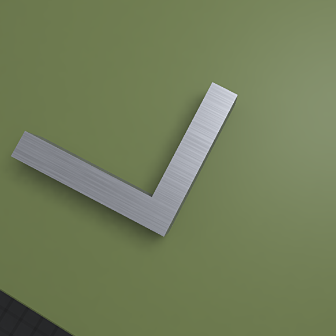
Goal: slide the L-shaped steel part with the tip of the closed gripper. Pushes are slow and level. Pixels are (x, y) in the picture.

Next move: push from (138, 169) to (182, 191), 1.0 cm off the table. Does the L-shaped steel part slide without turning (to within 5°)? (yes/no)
yes
